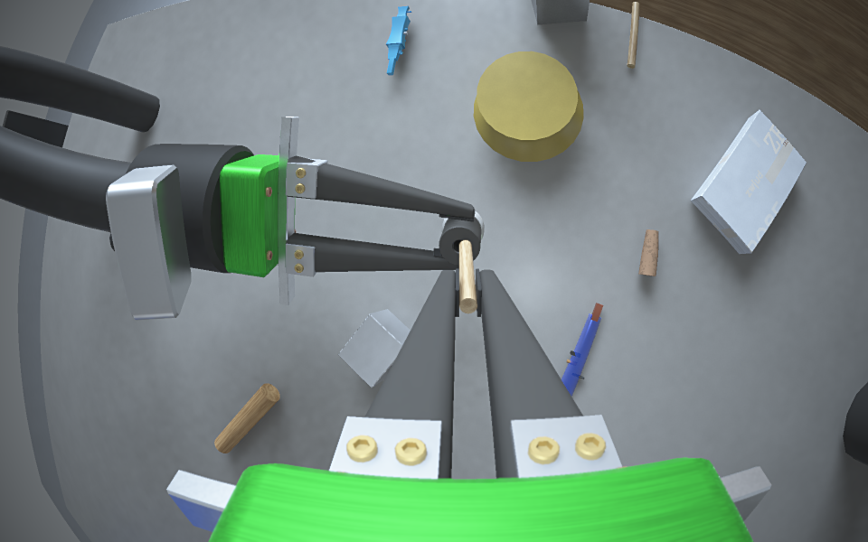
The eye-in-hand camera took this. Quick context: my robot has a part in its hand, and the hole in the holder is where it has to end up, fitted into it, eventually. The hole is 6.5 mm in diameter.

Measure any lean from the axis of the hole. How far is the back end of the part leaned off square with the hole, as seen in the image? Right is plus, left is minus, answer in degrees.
4°

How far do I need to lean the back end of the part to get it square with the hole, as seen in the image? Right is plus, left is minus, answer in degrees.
-4°

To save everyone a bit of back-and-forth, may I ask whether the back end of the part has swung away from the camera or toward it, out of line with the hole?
Toward

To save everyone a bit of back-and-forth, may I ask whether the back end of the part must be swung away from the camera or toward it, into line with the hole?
Away

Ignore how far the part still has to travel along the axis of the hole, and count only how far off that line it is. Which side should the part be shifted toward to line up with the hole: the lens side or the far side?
the far side

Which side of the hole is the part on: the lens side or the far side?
the lens side

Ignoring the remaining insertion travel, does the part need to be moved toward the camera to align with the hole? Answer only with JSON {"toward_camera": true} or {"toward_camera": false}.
{"toward_camera": false}

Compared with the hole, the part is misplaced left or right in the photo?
Right
